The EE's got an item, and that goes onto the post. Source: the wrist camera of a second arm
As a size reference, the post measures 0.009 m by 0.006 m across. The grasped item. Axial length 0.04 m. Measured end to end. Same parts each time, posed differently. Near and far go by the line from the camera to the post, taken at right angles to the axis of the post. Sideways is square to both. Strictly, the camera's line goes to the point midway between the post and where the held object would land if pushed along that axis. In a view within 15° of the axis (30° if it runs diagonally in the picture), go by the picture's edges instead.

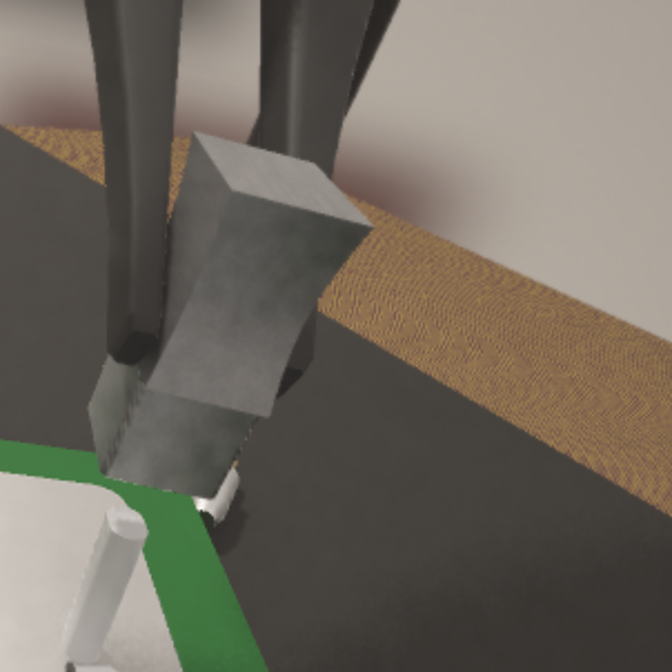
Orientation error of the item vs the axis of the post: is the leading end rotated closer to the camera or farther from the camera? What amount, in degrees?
Farther, 1 deg
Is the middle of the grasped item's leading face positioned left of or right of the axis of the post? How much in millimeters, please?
Left, 0.8 mm
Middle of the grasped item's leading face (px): (148, 451)

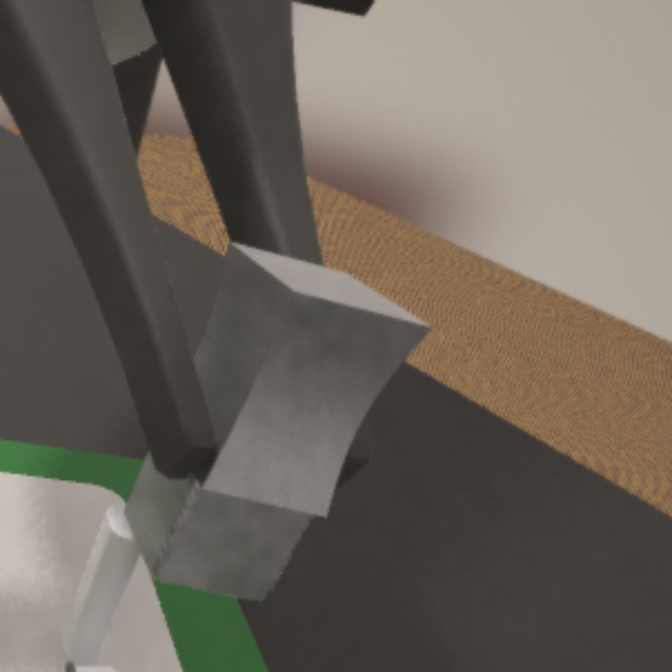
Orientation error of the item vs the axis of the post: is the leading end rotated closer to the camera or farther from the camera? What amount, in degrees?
Closer, 7 deg
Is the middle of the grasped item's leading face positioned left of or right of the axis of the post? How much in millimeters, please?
Right, 10.4 mm
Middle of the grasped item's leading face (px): (191, 555)

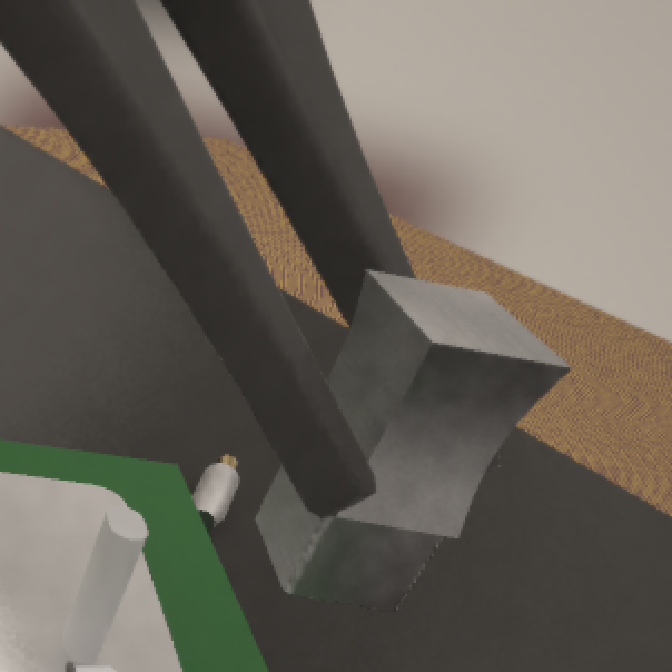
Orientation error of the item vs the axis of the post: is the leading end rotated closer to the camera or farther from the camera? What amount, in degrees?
0 deg
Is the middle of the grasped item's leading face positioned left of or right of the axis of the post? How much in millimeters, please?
Right, 28.6 mm
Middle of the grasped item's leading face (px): (321, 563)

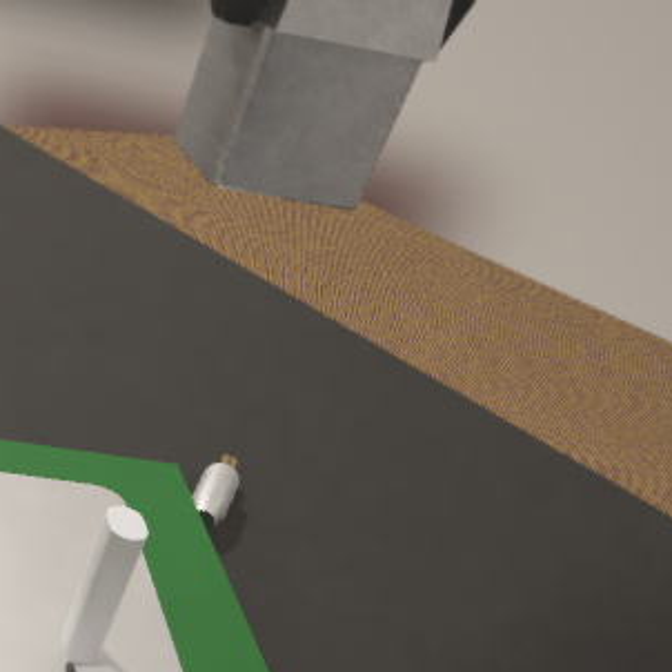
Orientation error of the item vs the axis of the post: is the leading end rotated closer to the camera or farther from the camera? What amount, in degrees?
0 deg
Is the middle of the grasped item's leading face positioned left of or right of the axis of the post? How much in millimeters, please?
0.0 mm
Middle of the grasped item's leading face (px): (258, 174)
